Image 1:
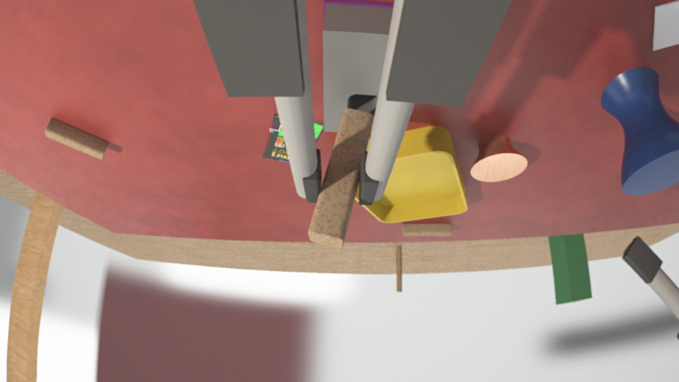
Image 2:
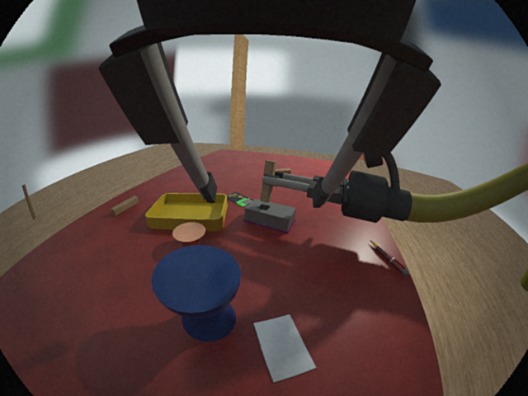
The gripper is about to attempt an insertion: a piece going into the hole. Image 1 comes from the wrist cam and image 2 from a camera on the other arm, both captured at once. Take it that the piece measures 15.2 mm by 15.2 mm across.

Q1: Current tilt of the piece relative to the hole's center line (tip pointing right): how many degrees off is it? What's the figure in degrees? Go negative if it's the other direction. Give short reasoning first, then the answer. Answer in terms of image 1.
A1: Tip at (358, 119)
50 mm back along its center line: (334, 207)
If it were straight, that would be at (357, 210)
The difference has a component of 22.4 px left
At about 2.26 px/mm, that's 22.4 / 2.26 = 9.9 mm
Its tail end leans asin(9.9 / 50) = 11° that way, so its tip points right
Final answer: 11
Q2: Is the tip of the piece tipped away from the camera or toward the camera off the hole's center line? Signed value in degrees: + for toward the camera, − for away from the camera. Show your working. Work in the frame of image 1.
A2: If it were straight, the piece would be seen about 53° from end-on
It's seen about 53° from end-on
Its tail end leans 53 - 53 = 0°
Final answer: 0
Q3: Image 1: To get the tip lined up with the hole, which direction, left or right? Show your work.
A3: Tip at (358, 119), hole at (365, 106)
Gap along the axis ≈ 9.7 mm
Pushed straight in, it lands at (358, 104)
Its miss has a component of 6.4 px left
Scale that way ≈ 1.88 px/mm
Offset = 6.4 / 1.88 = 3.4 mm
Final answer: Right
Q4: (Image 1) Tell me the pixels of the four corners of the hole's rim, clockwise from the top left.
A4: (349, 94), (383, 97), (379, 117), (347, 115)
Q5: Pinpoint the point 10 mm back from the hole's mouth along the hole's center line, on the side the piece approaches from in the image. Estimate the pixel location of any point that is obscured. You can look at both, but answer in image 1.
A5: (365, 121)
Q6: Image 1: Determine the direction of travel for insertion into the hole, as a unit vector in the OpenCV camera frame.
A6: [0.04, -0.91, 0.41]
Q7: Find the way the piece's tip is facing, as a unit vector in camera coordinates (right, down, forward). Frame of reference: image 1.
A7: [0.24, -0.88, 0.41]
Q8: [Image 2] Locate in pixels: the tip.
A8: (265, 201)
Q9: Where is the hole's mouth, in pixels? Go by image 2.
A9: (263, 207)
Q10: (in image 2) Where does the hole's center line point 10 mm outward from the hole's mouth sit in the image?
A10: (264, 201)
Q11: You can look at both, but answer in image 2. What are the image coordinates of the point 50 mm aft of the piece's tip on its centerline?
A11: (269, 170)
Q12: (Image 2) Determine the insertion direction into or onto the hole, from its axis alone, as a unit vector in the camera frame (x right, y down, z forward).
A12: [-0.05, 0.91, 0.42]
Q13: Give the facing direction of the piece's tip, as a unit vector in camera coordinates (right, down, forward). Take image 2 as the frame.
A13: [-0.13, 0.96, 0.25]
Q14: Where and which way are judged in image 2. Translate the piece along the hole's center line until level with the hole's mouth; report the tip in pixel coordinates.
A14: (265, 206)
